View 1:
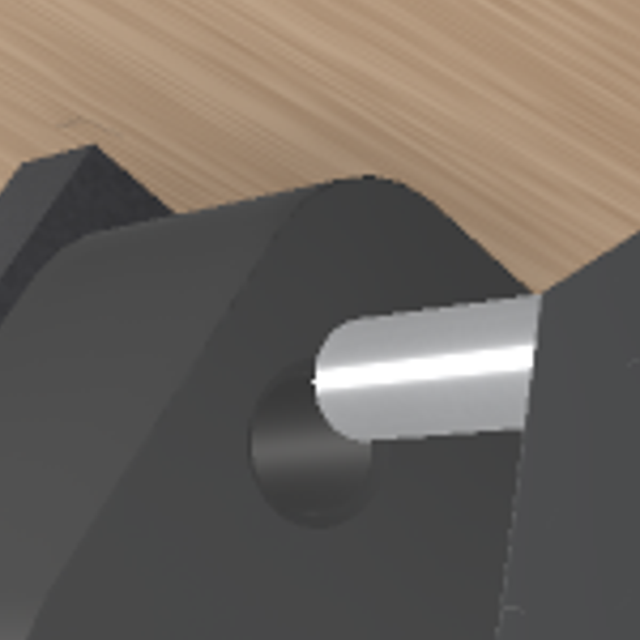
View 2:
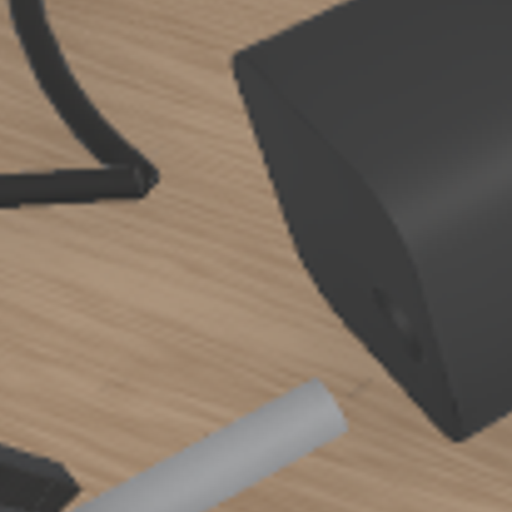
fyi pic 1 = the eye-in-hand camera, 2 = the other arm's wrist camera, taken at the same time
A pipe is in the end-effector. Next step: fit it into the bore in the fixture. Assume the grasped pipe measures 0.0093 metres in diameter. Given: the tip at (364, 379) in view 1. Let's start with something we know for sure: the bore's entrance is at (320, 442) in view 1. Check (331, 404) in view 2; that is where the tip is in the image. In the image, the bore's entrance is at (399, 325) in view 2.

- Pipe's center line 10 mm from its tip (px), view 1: (444, 370)
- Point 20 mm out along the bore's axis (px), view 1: (463, 428)
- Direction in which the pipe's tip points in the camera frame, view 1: [-0.70, 0.20, 0.68]
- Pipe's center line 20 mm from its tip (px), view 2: (205, 474)
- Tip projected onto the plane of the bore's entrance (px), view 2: (423, 351)
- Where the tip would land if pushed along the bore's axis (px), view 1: (256, 392)
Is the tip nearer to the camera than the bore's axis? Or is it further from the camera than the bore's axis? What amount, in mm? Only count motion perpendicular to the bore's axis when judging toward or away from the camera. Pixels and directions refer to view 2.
Nearer, 5.0 mm
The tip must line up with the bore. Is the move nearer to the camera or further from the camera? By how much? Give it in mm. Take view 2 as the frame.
Further, 5.0 mm
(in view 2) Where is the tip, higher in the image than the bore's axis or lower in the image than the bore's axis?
Lower
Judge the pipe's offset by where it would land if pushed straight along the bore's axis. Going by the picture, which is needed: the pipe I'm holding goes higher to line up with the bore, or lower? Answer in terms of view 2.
higher
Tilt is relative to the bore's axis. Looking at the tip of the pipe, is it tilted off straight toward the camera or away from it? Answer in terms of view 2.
Toward
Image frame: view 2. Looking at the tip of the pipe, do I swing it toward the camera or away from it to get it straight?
Away
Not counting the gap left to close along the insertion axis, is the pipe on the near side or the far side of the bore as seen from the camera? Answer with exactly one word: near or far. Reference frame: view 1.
near
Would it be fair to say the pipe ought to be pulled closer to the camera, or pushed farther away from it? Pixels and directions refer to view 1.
pushed
